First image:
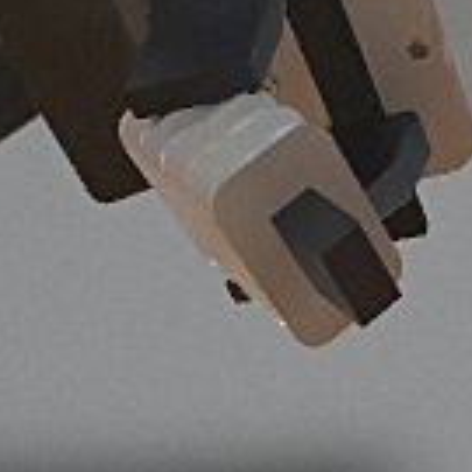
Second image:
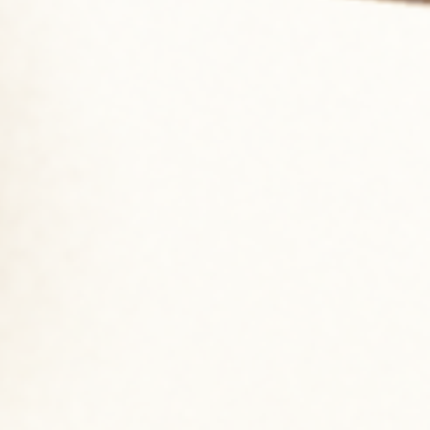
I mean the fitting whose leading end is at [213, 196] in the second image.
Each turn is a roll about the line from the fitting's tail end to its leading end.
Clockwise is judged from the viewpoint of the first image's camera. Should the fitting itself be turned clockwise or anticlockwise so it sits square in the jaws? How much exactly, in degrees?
clockwise, 6 degrees

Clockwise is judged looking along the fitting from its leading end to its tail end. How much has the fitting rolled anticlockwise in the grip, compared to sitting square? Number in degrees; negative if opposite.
6

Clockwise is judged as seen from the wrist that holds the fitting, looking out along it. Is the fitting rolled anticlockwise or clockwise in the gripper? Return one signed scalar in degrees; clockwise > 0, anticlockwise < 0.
6

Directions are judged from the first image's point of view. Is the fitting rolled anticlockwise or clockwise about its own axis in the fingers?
anticlockwise
